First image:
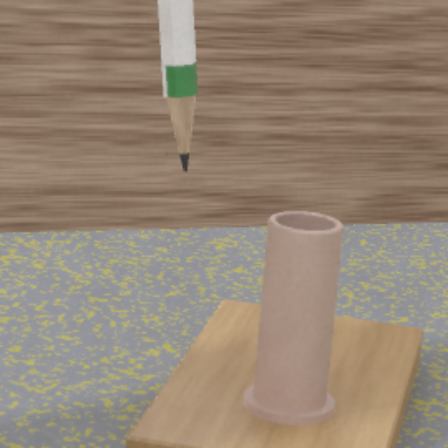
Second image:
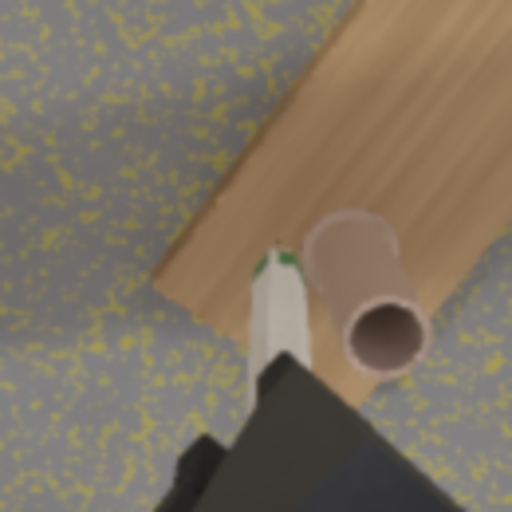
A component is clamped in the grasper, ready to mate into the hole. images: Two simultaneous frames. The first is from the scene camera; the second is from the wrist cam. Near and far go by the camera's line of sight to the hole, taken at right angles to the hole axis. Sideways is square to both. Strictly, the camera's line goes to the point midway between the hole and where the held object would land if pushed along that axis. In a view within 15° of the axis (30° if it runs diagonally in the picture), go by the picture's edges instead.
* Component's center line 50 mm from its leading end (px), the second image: [279, 343]
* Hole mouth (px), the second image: [387, 338]
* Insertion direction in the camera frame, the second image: [-0.11, -0.28, 0.95]
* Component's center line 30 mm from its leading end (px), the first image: [177, 40]
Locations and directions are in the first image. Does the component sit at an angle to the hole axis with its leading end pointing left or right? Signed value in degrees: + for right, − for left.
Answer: 8
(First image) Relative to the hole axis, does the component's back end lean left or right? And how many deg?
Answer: Left, 8°
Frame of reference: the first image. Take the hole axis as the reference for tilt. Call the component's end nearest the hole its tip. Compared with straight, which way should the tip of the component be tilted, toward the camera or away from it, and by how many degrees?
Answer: Away from the camera, 2°
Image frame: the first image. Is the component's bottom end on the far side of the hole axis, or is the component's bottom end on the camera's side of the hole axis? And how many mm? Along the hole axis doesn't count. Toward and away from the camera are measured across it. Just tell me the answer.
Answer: Far side, 10.1 mm
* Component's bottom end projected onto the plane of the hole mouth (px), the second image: [274, 230]
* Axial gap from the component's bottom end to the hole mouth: 6.4 mm
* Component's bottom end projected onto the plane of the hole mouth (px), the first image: [183, 198]
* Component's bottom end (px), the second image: [278, 243]
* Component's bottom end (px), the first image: [185, 171]
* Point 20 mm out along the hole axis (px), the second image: [409, 388]
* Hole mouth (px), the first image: [306, 221]
